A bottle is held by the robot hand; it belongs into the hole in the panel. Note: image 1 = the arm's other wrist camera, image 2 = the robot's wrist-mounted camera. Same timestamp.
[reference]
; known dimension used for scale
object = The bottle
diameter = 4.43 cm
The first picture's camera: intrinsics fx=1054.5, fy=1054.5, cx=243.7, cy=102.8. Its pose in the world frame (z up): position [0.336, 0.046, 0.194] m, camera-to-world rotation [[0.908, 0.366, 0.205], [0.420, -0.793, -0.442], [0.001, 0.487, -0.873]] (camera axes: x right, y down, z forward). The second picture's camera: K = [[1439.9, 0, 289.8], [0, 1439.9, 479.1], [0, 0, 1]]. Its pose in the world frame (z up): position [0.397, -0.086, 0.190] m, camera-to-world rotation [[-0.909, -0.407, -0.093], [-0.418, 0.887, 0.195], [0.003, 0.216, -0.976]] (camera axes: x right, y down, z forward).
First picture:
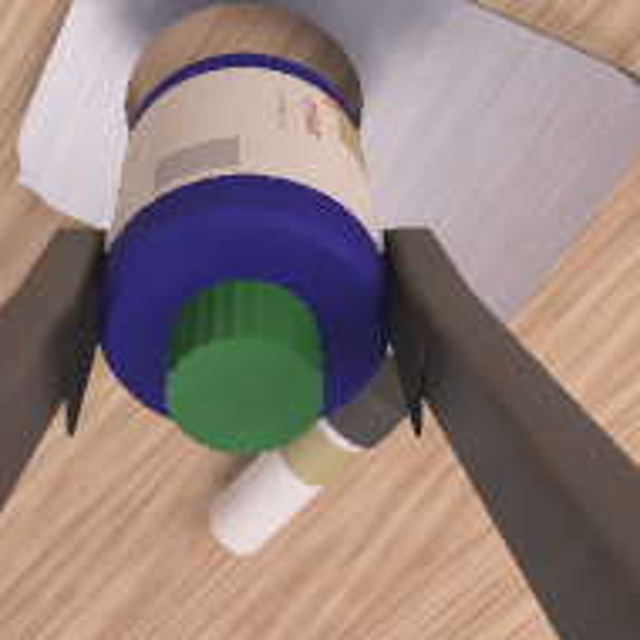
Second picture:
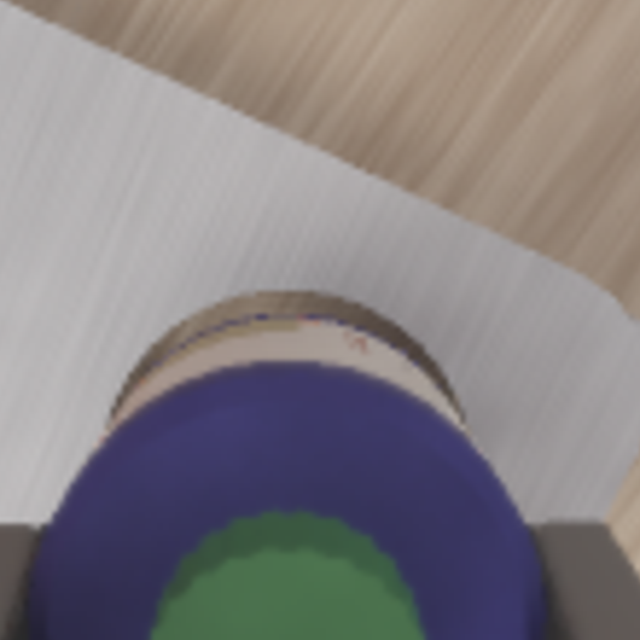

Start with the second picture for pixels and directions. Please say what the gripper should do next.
It's lined up and straight, so push it straight in.
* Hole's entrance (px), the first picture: (244, 111)
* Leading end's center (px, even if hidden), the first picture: (244, 151)
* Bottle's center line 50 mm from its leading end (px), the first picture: (244, 328)
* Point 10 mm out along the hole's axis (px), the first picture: (244, 137)
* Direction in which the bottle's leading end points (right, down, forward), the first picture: [0.00, -0.49, 0.87]
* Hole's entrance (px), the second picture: (286, 476)
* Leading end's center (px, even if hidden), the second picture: (286, 496)
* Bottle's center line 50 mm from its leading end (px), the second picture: (286, 629)
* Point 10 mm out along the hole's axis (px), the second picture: (286, 494)
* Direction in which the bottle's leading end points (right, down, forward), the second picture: [0.00, -0.22, 0.98]
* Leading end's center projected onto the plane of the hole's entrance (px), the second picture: (286, 471)
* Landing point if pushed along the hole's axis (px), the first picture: (244, 114)
